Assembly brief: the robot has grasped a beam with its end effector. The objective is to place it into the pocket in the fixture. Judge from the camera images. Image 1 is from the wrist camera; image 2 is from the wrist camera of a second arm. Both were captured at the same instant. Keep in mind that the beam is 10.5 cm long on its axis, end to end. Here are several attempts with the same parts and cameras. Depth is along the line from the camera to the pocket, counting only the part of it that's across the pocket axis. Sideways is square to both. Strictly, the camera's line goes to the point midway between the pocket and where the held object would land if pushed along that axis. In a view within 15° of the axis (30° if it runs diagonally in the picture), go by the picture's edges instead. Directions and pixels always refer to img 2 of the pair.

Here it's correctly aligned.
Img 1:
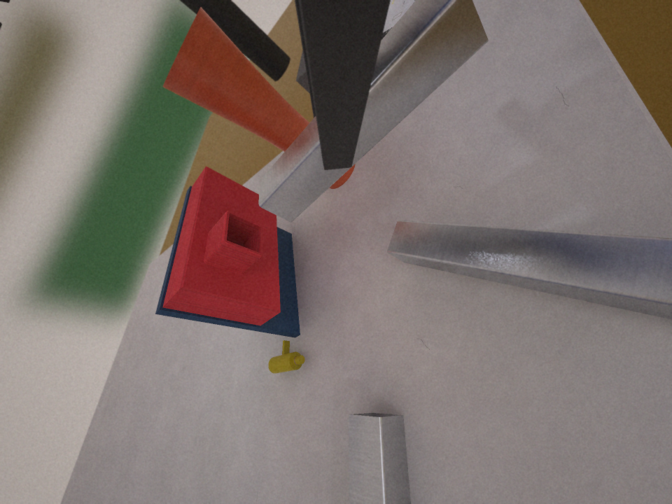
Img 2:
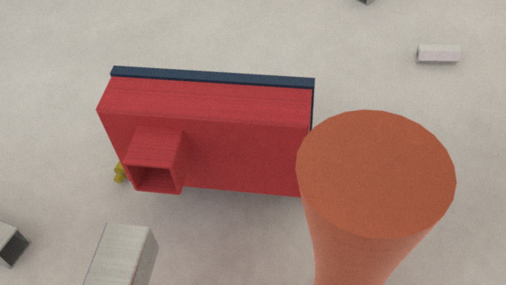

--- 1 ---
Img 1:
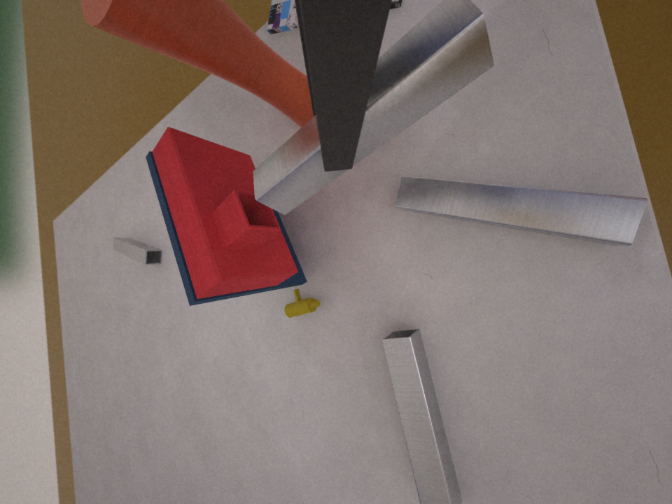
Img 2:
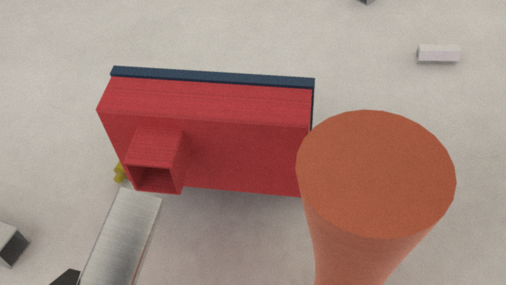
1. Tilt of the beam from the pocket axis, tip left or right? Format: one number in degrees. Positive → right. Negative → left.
2.1
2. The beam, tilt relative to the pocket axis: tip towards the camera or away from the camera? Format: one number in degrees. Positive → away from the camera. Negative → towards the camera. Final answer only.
-2.7
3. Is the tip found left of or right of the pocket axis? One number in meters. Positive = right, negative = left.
-0.002
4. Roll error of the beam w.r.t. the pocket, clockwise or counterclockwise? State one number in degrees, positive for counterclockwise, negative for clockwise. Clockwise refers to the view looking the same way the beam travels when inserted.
-17.7
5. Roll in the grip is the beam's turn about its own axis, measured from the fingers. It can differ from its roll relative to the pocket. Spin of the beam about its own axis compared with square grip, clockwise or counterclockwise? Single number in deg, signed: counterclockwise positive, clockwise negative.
7.8
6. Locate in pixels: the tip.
(140, 202)
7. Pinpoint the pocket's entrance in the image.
(152, 179)

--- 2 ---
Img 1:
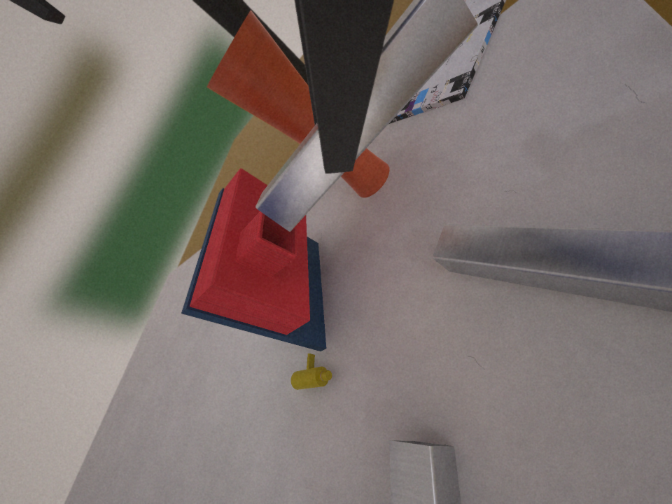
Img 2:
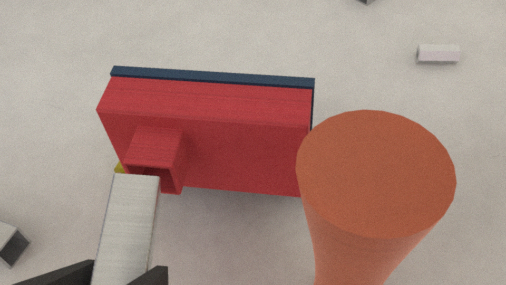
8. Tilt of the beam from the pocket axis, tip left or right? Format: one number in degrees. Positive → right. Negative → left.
-8.4
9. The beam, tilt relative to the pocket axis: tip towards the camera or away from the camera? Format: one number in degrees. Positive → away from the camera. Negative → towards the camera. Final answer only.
3.9
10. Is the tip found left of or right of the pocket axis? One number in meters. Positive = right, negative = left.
-0.005
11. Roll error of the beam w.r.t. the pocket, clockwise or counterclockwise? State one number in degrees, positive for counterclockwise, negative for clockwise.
-11.9
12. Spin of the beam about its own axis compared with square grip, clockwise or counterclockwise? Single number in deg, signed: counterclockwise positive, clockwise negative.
-17.7
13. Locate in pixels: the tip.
(137, 187)
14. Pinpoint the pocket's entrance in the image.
(152, 179)
